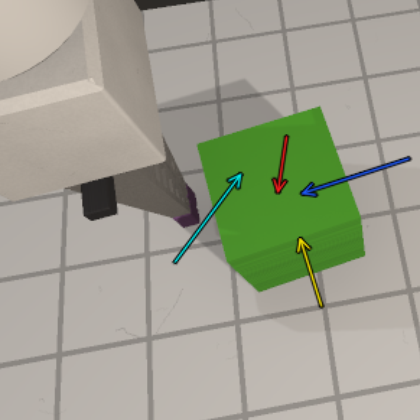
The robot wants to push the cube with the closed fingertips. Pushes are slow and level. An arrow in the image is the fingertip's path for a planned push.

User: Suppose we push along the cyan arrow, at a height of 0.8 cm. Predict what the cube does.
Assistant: It slides, and turns clockwise by about 25° (seen from above).
